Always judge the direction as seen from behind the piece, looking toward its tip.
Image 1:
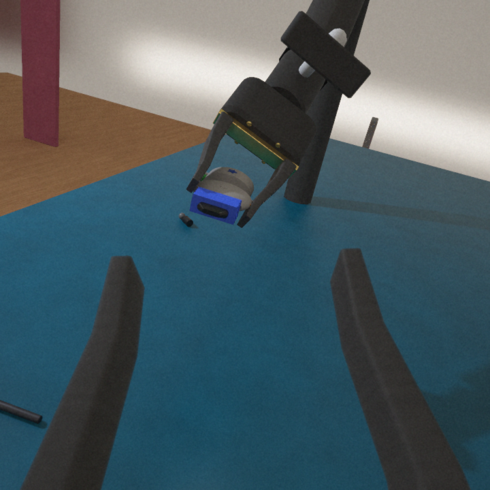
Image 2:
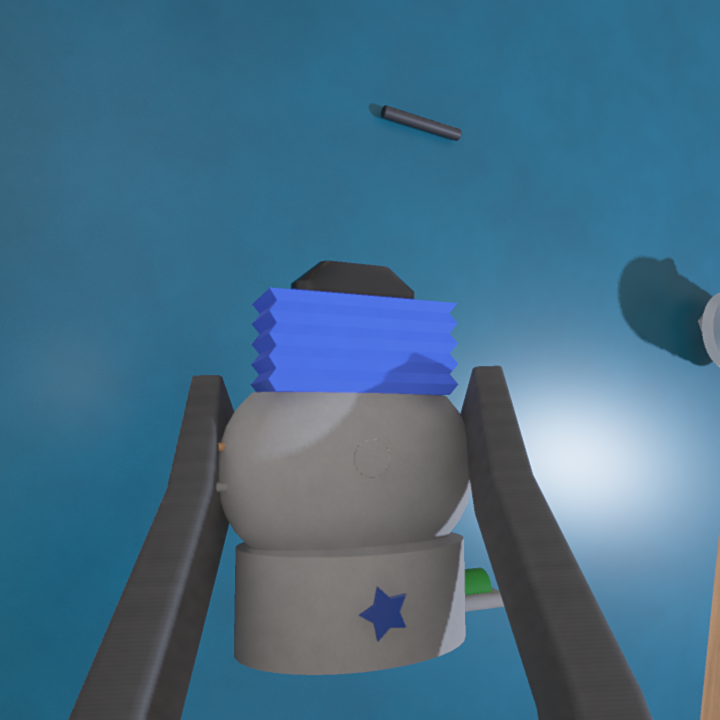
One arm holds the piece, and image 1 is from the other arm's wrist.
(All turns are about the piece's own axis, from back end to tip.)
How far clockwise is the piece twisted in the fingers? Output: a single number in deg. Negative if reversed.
20
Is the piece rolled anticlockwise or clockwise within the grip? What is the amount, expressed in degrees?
20° clockwise
